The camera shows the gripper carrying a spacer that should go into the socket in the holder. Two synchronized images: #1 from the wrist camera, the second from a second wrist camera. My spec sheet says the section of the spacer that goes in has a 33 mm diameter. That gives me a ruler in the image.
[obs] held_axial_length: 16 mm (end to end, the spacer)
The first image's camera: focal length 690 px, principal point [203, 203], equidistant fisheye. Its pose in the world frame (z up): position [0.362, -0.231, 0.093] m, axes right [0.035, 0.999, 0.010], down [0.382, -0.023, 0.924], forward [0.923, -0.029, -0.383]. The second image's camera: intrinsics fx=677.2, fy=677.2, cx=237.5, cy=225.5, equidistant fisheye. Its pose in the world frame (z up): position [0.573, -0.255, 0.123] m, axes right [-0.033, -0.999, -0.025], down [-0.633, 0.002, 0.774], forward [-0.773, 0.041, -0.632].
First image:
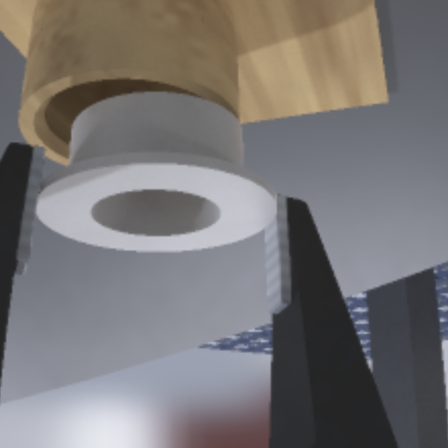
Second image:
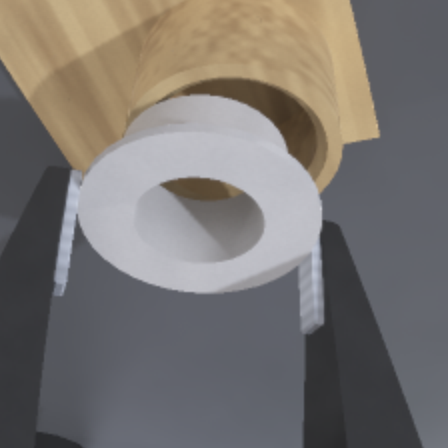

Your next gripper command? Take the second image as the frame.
Shift the spacer 5.5 mm right and 1.2 mm to the near side. Then guide it straight in.
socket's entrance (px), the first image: [129, 130]
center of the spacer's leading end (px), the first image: [156, 135]
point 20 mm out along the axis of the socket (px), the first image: [125, 226]
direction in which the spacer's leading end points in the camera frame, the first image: [-0.02, -0.93, 0.37]
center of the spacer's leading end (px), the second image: [204, 160]
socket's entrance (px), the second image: [232, 151]
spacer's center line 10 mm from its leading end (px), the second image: [200, 197]
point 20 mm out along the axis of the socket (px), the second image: [229, 230]
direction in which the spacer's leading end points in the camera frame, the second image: [0.03, -0.77, 0.64]
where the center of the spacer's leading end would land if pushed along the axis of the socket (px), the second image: [204, 154]
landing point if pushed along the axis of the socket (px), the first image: [157, 128]
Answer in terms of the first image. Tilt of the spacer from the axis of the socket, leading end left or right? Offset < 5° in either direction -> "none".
none
